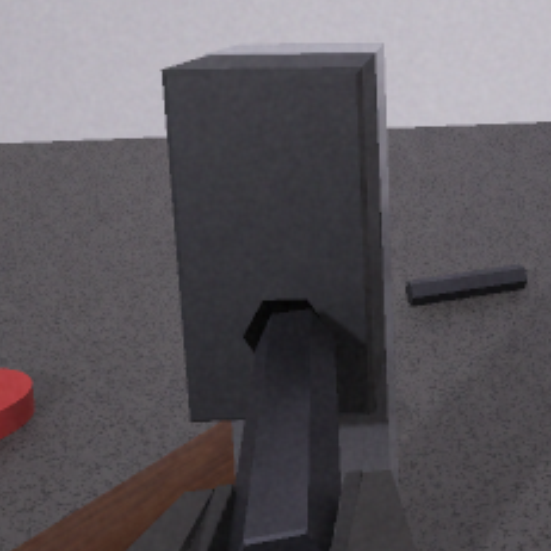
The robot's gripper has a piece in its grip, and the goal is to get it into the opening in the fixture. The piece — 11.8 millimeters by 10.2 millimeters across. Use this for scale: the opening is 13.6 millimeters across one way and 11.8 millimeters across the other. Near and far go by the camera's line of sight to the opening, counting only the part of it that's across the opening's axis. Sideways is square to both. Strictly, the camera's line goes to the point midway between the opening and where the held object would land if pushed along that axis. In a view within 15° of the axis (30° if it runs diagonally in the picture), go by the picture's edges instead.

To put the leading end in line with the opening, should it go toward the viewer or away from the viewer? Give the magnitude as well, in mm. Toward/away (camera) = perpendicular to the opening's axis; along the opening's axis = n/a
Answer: Away, 1 mm
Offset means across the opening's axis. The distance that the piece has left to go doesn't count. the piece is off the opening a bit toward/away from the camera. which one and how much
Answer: toward, 1 mm
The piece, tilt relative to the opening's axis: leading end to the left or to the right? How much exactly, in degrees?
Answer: Left, 7 degrees
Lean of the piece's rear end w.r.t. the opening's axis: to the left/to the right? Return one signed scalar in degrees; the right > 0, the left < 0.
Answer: 7
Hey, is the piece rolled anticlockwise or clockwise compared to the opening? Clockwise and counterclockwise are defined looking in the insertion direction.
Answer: Anticlockwise
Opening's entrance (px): [286, 335]
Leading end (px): [295, 341]
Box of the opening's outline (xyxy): [245, 299, 328, 371]
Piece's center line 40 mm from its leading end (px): [287, 491]
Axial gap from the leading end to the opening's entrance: 3 mm
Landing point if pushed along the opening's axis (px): [298, 334]
